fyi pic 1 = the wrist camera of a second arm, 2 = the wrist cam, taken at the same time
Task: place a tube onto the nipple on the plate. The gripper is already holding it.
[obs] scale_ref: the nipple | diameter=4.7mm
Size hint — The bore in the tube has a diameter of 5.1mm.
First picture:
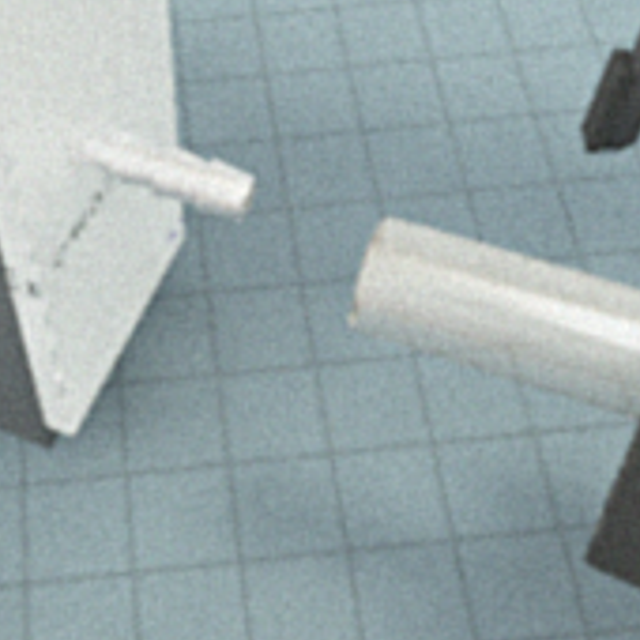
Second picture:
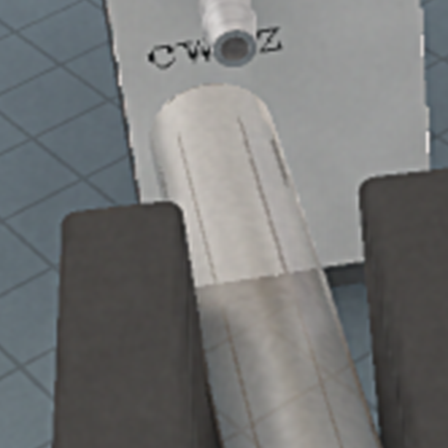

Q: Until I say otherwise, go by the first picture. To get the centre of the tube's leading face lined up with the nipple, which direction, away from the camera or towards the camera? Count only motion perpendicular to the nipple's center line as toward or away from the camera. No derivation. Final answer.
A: away

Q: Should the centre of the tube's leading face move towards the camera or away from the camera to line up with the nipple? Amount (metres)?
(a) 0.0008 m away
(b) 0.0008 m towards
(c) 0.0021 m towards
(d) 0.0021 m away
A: d

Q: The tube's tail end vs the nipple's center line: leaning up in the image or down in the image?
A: up

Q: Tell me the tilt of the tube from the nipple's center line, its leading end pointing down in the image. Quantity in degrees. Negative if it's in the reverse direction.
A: 2

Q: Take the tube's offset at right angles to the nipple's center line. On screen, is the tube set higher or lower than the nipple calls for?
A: lower
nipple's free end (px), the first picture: (247, 199)
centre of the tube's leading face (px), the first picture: (367, 272)
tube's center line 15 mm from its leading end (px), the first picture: (553, 328)
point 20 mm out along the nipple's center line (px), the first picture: (477, 277)
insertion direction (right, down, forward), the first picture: [-0.91, -0.32, 0.27]
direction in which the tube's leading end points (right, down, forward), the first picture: [-0.93, -0.28, 0.25]
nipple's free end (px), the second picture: (234, 48)
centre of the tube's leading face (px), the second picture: (210, 133)
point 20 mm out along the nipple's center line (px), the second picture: (268, 194)
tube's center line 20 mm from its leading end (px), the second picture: (257, 298)
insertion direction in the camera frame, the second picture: [-0.06, -0.57, 0.82]
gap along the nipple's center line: 0.0119 m
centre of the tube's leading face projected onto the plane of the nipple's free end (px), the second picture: (194, 51)
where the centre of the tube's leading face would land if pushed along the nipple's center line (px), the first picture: (232, 225)
